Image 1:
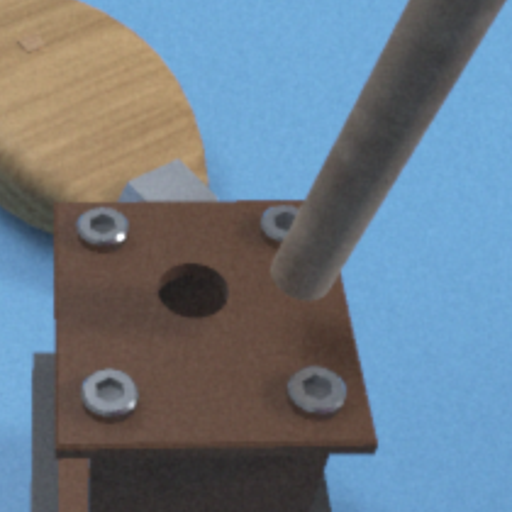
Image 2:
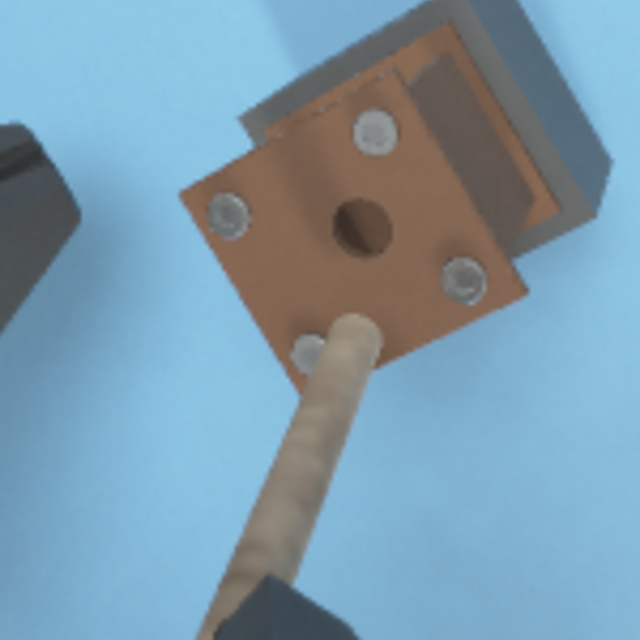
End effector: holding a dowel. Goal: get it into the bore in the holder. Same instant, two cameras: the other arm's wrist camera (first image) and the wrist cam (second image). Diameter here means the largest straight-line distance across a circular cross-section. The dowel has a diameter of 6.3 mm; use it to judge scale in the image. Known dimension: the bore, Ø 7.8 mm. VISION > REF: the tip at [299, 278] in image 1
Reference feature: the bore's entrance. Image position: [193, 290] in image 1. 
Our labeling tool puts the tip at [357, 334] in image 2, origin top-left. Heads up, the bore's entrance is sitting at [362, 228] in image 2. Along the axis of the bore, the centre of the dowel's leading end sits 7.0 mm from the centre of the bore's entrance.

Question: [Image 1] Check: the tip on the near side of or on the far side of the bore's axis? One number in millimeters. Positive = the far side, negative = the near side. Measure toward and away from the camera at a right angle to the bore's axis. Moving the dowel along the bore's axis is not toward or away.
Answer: -1.9

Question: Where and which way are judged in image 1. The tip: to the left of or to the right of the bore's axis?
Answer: Right

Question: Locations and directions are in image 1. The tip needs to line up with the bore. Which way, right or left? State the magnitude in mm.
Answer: Left, 10.5 mm

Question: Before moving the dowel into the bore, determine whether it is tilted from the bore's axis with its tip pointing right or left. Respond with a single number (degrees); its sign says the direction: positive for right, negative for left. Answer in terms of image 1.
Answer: -10.2

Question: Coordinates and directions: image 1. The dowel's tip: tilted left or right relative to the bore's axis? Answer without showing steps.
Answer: Left

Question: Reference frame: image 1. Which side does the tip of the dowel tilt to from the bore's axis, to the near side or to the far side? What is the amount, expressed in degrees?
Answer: Far side, 0.7 deg
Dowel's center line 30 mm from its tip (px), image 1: [430, 46]
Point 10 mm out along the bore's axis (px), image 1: [201, 226]
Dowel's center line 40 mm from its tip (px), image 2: [256, 584]
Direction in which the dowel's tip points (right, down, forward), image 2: [0.22, -0.37, 0.90]
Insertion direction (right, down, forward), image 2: [0.26, -0.21, 0.94]
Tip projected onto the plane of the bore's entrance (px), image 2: [372, 311]
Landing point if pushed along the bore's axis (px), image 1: [288, 321]
